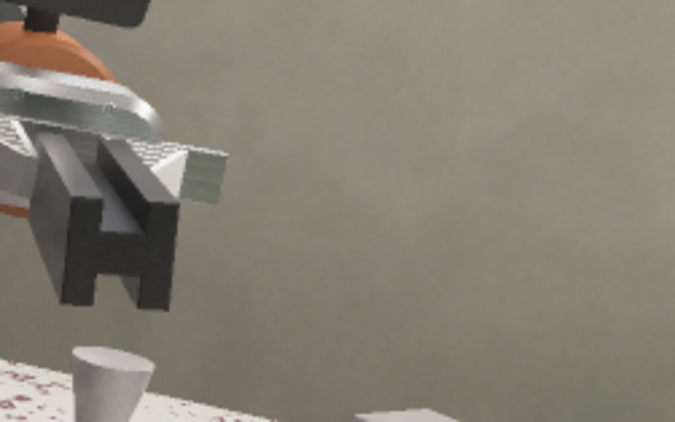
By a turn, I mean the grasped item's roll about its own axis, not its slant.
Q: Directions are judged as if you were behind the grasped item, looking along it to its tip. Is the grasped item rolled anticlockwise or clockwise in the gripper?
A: clockwise

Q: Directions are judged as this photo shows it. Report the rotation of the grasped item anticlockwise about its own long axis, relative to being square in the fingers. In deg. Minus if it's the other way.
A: 6

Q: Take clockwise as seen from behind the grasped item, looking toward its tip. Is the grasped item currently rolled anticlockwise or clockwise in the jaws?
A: clockwise
